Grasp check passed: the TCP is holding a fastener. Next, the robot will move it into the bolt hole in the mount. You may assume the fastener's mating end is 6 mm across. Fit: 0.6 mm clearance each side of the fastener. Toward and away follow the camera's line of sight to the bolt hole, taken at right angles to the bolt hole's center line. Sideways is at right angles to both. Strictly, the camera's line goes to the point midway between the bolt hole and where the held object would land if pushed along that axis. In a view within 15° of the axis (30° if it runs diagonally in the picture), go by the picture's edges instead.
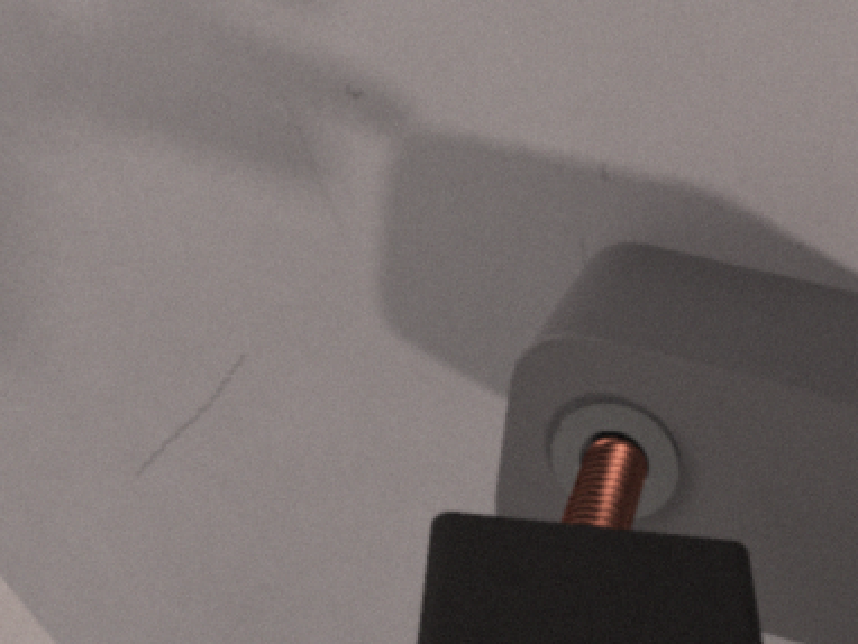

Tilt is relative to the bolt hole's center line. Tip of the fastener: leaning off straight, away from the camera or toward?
Toward
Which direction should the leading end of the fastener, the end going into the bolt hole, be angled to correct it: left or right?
right
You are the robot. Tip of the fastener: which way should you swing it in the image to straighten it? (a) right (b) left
a
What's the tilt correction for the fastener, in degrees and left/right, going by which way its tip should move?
5° right
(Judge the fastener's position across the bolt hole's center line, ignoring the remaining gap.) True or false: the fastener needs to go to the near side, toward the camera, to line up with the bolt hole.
False
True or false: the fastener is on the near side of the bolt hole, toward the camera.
True
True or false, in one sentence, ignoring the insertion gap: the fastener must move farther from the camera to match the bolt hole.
True, it must move farther from the camera.
